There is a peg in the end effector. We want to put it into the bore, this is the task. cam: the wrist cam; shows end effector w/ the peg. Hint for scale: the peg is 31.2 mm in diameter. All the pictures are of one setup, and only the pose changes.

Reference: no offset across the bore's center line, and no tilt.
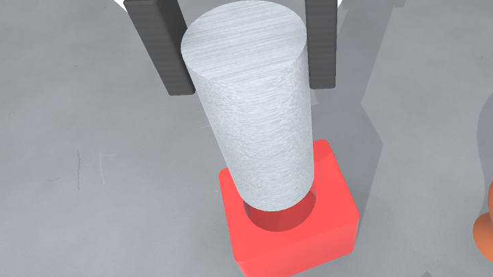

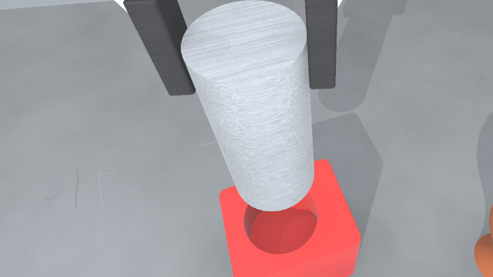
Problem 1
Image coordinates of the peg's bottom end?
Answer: (275, 173)

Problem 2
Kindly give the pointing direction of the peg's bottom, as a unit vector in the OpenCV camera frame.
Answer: [0.01, 0.65, 0.76]

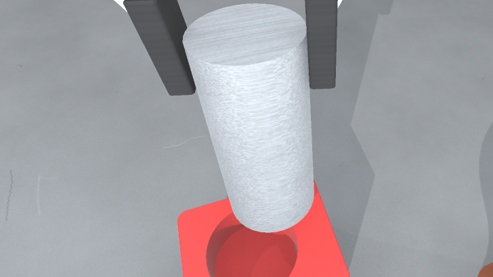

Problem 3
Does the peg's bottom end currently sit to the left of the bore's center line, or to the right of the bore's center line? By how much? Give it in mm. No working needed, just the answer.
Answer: 10.2 mm right

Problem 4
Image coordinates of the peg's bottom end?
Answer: (272, 194)

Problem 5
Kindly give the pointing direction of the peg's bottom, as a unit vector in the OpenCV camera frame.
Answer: [0.01, 0.77, 0.64]

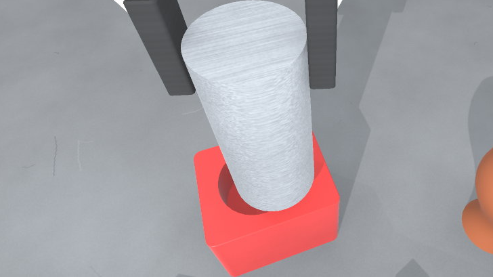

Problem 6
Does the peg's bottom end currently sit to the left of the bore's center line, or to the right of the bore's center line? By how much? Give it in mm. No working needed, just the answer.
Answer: 7.4 mm right

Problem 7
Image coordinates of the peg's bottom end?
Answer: (275, 173)

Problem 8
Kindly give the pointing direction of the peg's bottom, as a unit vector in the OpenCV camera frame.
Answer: [0.01, 0.65, 0.76]

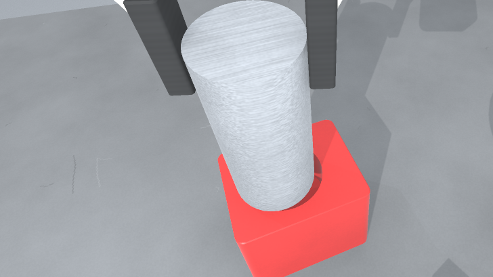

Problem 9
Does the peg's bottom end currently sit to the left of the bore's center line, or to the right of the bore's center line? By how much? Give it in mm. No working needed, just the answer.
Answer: 3.1 mm left

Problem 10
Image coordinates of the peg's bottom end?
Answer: (275, 173)

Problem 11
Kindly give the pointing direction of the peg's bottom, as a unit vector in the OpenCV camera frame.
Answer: [0.01, 0.65, 0.76]

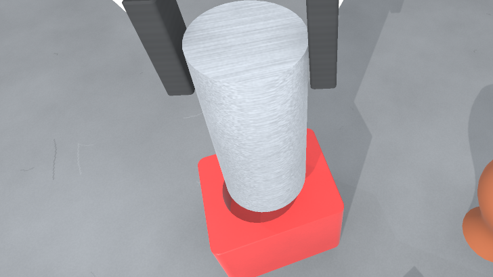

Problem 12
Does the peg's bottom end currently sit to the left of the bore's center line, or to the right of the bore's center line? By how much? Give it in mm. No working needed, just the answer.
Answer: 2.8 mm right

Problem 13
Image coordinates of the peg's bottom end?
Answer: (266, 174)

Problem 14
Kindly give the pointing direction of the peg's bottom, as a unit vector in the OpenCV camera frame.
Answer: [-0.05, 0.66, 0.75]

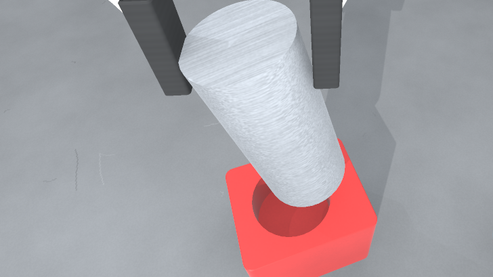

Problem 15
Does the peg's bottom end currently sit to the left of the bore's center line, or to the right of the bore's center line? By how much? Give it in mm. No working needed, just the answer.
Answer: 7.3 mm right

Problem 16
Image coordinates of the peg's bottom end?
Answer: (306, 168)

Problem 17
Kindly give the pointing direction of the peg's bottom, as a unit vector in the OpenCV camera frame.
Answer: [0.21, 0.62, 0.76]
